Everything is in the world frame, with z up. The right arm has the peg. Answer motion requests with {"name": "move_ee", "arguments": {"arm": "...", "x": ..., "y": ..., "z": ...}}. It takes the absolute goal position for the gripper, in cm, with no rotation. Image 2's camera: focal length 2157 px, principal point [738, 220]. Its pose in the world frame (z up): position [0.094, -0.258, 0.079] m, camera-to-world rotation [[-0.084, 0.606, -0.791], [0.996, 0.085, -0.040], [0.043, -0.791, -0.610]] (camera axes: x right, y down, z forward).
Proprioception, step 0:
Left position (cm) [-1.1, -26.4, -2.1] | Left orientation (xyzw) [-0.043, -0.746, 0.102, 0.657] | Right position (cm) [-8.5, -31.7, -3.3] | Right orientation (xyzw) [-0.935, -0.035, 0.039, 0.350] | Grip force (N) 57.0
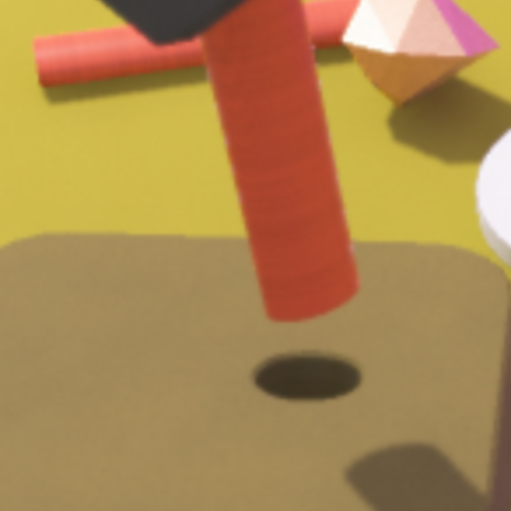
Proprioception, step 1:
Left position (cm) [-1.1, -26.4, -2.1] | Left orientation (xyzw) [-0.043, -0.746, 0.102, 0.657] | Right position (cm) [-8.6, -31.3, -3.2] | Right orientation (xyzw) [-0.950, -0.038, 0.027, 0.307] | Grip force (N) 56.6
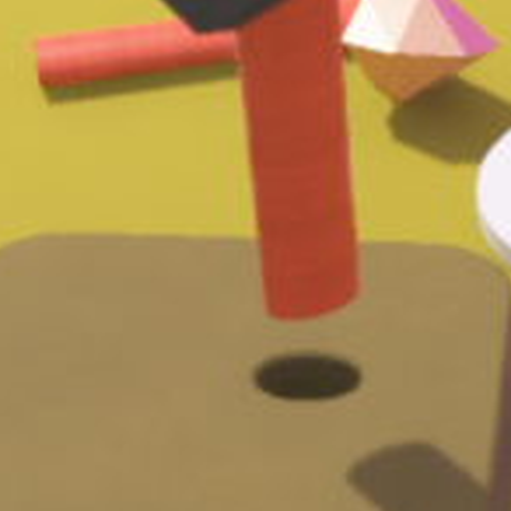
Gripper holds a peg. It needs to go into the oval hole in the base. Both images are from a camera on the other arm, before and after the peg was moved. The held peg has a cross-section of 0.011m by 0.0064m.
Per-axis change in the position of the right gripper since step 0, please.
[-0.1, 0.4, 0.1]
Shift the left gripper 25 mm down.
{"name": "move_ee", "arguments": {"arm": "left", "x": -1.1, "y": -26.4, "z": -4.6}}
